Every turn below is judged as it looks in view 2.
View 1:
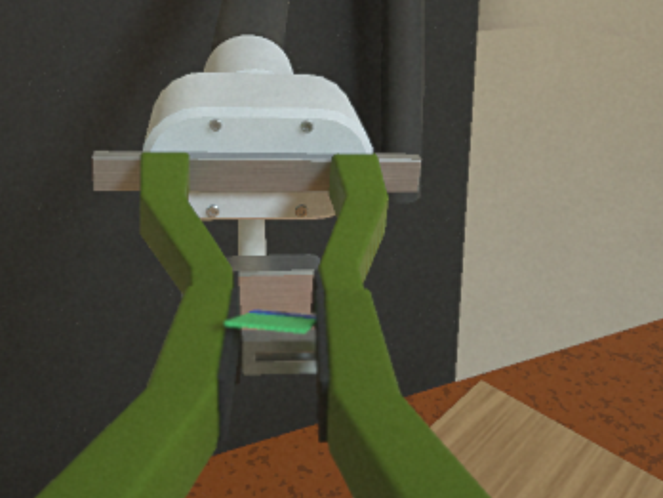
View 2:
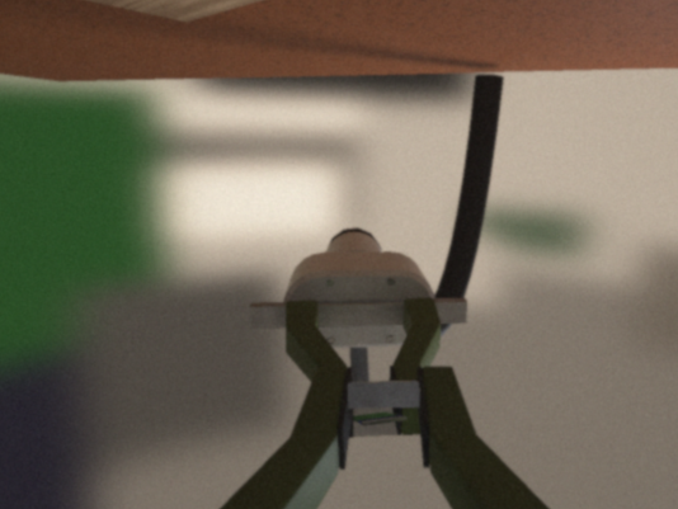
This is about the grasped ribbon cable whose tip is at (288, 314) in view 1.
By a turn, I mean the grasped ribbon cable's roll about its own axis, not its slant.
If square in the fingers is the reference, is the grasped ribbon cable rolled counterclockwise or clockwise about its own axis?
counterclockwise
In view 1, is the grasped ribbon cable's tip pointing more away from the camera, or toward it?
away
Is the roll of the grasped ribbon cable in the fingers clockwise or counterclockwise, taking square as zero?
counterclockwise
